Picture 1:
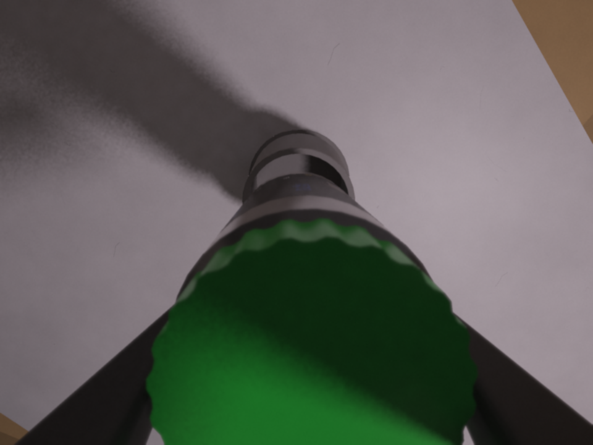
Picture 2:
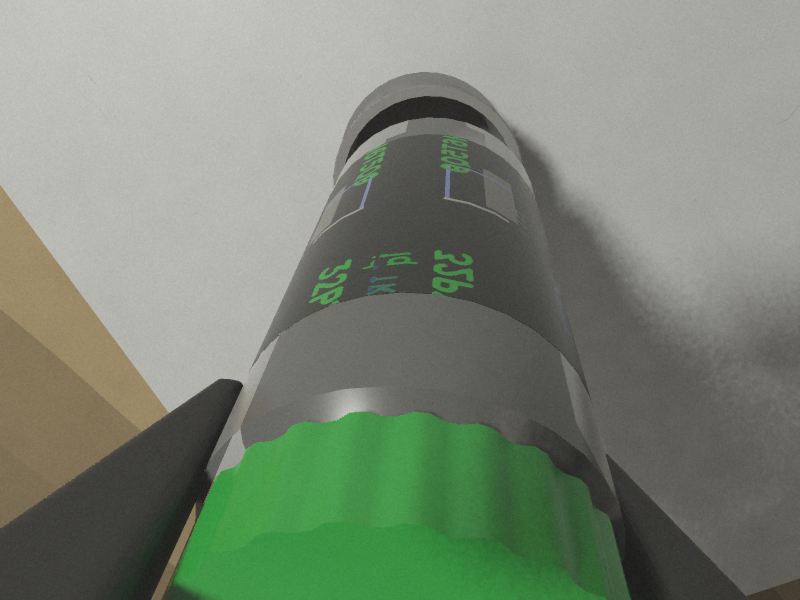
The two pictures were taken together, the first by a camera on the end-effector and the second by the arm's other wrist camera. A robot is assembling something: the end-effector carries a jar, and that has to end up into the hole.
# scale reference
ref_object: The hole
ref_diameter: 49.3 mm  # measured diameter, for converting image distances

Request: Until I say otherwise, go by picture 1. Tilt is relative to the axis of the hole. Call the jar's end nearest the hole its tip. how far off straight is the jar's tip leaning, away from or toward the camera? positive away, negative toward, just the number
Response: +11°

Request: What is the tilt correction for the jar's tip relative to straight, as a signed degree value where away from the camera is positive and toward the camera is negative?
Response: -11°
